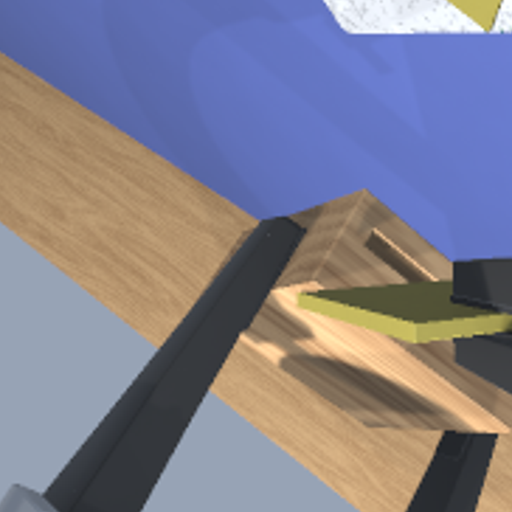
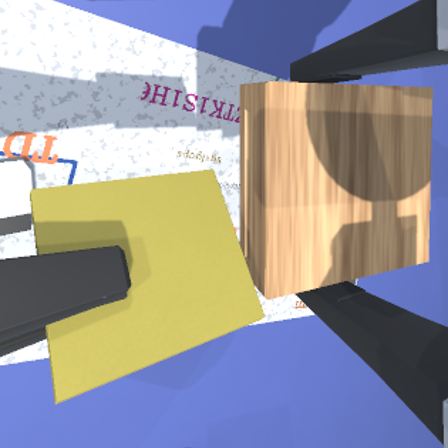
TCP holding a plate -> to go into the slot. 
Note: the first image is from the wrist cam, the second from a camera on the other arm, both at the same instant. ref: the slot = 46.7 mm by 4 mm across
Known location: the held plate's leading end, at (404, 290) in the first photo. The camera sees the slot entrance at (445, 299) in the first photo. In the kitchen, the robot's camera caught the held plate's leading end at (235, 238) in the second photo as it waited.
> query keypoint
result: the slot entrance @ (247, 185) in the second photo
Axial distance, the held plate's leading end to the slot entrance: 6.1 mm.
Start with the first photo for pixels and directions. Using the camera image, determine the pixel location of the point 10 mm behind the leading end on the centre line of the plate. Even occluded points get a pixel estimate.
(427, 294)
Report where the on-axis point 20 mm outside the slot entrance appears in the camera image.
(505, 290)
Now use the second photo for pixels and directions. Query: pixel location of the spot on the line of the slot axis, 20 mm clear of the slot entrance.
(180, 191)
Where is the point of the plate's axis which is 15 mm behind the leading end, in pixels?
(186, 250)
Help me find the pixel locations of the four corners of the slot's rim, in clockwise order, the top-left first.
(245, 110), (249, 110), (249, 261), (245, 257)
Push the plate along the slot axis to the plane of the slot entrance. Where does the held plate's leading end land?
(255, 235)
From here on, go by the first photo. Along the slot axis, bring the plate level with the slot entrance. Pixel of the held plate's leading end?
(387, 293)
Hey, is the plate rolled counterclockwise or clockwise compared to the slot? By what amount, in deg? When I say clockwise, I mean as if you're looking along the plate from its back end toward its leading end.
39 degrees counterclockwise
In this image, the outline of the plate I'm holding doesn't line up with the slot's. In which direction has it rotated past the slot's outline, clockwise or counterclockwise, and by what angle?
Counterclockwise, 39°.
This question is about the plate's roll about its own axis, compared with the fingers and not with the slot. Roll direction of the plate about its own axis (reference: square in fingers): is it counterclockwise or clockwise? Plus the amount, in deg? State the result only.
0 degrees
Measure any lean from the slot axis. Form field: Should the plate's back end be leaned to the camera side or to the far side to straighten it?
The back end should be leaned 9° to the far side.
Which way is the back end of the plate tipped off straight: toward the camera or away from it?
The back end is tipped toward the camera.
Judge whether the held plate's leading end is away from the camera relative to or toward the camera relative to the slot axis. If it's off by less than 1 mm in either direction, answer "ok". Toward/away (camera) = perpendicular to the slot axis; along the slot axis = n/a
Toward
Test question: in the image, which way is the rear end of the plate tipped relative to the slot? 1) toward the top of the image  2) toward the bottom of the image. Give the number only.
2
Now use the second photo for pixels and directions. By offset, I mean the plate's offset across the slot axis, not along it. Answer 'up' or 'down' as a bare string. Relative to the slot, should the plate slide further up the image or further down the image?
up
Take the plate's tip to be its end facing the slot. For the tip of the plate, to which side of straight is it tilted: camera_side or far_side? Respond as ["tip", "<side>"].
["tip", "far_side"]
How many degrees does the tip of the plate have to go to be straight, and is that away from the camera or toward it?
13°, toward the camera
